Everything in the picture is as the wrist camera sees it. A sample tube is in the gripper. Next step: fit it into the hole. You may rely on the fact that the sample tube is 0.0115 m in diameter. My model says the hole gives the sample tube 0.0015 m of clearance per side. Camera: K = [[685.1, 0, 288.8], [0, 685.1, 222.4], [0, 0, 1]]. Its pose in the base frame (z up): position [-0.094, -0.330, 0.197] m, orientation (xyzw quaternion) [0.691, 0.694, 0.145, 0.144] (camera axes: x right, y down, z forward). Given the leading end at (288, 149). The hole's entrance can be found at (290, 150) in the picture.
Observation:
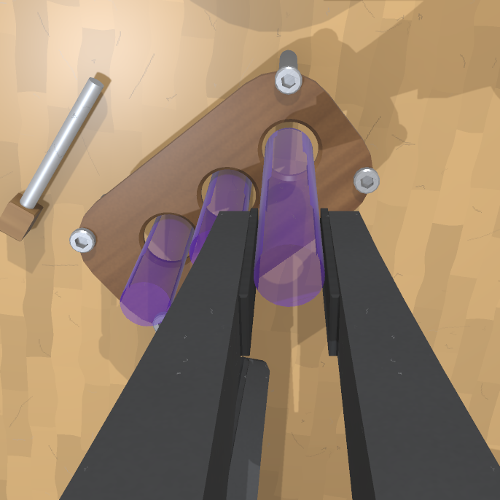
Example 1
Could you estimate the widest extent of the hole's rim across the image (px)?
57 px
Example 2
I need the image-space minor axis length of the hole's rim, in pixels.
54 px
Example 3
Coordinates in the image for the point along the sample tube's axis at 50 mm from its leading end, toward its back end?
(289, 242)
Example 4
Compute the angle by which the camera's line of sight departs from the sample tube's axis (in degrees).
19°
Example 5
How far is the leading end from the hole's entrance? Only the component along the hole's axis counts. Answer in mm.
9.3 mm
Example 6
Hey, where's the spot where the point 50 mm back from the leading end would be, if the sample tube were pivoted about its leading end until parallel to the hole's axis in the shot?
(288, 235)
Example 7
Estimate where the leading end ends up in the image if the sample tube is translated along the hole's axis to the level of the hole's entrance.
(288, 138)
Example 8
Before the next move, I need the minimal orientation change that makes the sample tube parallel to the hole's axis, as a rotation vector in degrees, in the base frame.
[0, -2, 0]
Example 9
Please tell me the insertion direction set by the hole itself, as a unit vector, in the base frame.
[0.00, 0.00, -1.00]
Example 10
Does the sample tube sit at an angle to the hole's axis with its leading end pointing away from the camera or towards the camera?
Towards
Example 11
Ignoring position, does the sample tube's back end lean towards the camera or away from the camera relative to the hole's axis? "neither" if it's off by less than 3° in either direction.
neither
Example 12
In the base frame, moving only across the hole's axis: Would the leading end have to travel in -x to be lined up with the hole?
No
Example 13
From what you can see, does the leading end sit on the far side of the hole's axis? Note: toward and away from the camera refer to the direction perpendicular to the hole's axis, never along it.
No
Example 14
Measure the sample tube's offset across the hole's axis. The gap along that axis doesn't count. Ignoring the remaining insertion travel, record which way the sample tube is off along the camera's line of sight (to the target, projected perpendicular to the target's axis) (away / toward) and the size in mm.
Toward, 3.3 mm
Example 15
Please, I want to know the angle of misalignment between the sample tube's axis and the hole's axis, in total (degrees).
2°
